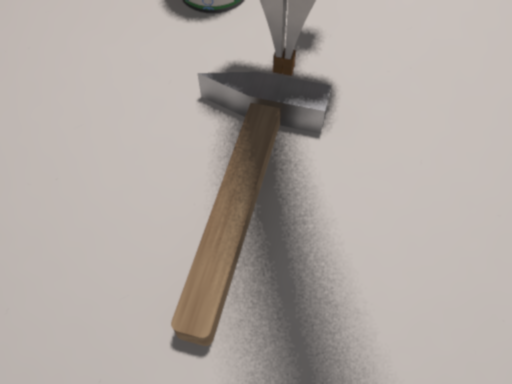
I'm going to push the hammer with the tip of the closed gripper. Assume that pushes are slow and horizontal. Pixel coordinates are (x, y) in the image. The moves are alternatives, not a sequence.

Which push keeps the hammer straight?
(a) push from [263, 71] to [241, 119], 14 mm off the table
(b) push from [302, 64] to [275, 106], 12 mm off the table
(b)

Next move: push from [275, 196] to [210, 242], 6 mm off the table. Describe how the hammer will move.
It slides, and turns clockwise by about 15° (seen from above).

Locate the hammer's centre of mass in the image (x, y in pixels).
[270, 109]
